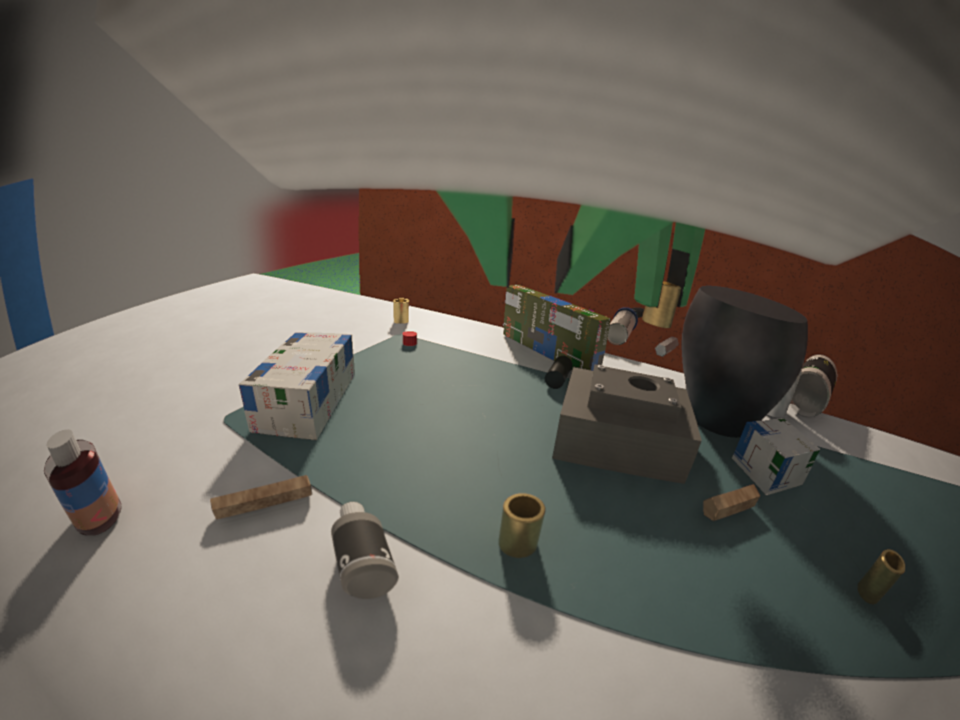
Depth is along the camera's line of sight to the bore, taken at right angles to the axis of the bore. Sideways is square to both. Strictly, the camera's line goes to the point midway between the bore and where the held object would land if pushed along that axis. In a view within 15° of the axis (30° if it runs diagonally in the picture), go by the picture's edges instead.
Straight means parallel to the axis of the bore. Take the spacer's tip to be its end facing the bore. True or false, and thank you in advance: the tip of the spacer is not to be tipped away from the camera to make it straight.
False
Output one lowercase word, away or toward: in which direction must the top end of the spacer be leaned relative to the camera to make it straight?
toward
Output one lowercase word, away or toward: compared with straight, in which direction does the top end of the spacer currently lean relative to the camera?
away
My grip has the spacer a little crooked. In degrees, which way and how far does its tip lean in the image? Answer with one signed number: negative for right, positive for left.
3°
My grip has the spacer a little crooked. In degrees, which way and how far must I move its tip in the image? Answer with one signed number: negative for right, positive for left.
-3°
